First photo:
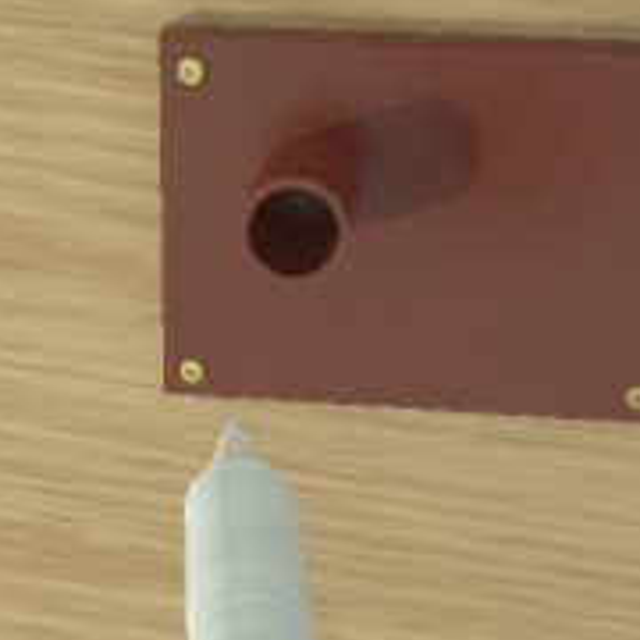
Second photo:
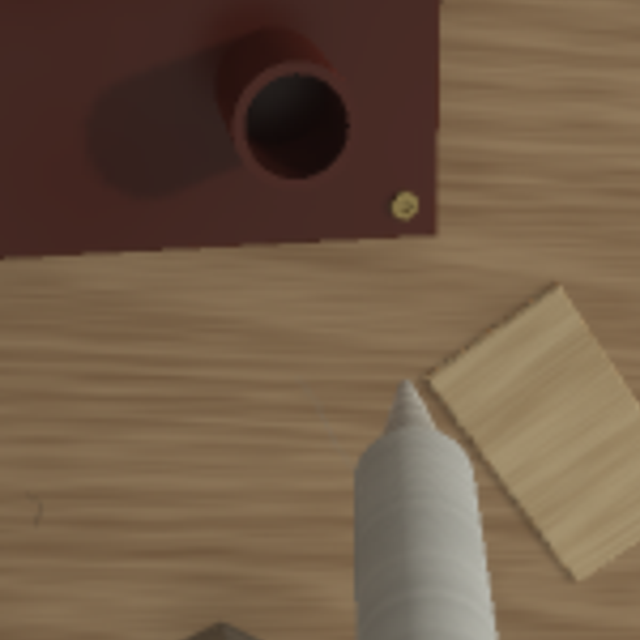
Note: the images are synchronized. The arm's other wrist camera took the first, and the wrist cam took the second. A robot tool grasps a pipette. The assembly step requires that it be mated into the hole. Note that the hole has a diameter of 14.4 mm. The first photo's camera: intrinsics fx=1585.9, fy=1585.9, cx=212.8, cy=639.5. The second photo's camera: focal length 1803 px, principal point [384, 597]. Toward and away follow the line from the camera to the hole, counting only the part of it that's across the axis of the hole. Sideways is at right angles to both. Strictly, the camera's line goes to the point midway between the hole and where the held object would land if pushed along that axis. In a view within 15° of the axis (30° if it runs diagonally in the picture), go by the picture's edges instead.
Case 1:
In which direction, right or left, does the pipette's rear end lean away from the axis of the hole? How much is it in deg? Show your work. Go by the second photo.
Leading end at [405, 387]
30 mm back along its center line: [417, 533]
If it were straight, that would be at [475, 518]
The difference has a component of 58.1 px left
At about 11.92 px/mm, that's 58.1 / 11.92 = 4.9 mm
Its rear end leans asin(4.9 / 30) = 9° that way, so its leading end points right
=> 9° left
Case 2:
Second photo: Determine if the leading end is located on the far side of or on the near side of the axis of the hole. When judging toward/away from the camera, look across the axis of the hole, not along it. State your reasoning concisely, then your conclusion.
The second photo: leading end at [405, 387], hole at [296, 127]
The first photo: leading end at [232, 425], hole at [293, 233]
Let g be the gap along the axis, d the offset away from the second photo's camera, and s the offset to the right in the second photo
s ≈ -3.7 mm
In the second photo it looks 26.6 mm out along the axis: 0.27 g + 0.96 d + 0.03 s = 26.6
In the first photo it looks 21.6 mm out along the axis: 0.33 g - 0.7 d + 0.64 s = 21.6
Solving: g = 82.5 mm, d = 4.6 mm
=> Far side
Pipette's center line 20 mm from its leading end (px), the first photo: [238, 504]
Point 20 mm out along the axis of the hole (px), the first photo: [279, 278]
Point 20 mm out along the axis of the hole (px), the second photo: [319, 165]
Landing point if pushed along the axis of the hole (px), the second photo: [289, 168]
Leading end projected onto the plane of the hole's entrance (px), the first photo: [302, 197]
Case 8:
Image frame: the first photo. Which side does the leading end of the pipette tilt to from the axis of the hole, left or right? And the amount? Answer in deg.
8° left
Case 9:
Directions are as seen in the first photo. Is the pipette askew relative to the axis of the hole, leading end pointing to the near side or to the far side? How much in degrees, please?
5° to the far side
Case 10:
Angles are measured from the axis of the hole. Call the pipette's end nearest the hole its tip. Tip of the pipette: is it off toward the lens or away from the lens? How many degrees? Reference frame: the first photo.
Away from the lens, 5°
